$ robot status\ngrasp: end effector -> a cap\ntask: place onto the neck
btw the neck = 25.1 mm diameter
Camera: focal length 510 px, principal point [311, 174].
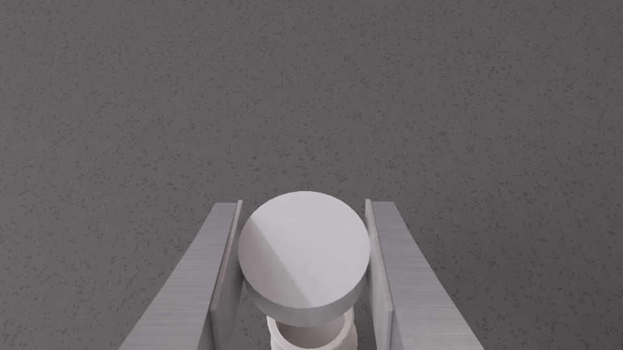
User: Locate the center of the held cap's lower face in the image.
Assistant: [305, 267]
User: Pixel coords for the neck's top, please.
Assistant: [310, 312]
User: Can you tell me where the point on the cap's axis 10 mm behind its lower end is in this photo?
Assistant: [304, 248]
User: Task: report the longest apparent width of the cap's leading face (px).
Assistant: 122 px
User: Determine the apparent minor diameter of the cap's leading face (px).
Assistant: 111 px
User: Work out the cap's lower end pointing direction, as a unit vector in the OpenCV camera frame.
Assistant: [0.01, 0.60, 0.80]
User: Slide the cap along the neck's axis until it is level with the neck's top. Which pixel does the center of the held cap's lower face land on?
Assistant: [310, 304]
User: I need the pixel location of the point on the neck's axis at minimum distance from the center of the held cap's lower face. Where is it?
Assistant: [305, 276]
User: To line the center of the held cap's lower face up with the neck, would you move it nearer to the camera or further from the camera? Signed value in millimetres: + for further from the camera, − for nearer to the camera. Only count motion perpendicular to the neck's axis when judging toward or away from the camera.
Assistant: -2.3
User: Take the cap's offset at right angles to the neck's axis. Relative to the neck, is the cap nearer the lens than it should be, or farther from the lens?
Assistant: Farther
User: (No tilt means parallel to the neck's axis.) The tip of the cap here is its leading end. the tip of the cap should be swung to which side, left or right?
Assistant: right
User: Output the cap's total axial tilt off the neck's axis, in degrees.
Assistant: 3°
